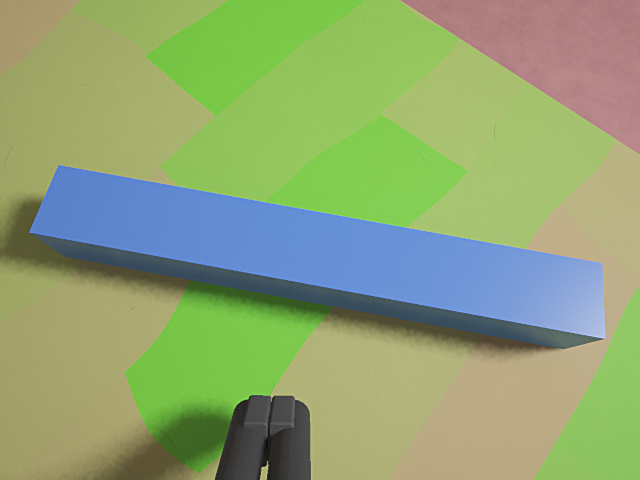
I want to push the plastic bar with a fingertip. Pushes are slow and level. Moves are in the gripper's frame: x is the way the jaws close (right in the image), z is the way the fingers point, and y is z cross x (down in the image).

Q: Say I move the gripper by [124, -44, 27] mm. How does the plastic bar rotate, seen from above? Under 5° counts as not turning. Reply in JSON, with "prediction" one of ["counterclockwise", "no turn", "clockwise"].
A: {"prediction": "counterclockwise"}

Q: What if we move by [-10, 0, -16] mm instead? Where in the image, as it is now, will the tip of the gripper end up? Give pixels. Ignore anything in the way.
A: [236, 442]

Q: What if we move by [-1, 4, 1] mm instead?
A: [268, 423]

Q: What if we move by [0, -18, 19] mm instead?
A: [275, 344]

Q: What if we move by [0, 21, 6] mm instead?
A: [272, 457]

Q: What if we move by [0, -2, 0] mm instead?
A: [271, 411]

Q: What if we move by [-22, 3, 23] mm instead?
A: [221, 388]
